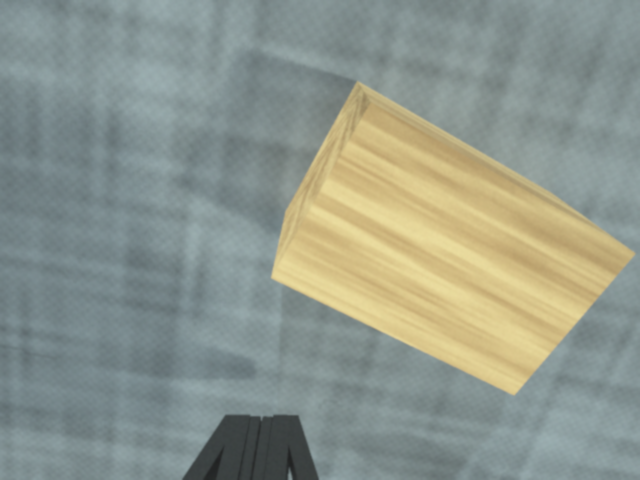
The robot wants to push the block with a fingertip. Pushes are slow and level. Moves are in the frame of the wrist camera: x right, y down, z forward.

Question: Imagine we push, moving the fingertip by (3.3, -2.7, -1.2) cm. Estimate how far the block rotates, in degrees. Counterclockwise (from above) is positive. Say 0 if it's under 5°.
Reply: 31

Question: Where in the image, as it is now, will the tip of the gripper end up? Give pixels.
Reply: (485, 262)

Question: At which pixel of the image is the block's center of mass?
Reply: (431, 229)
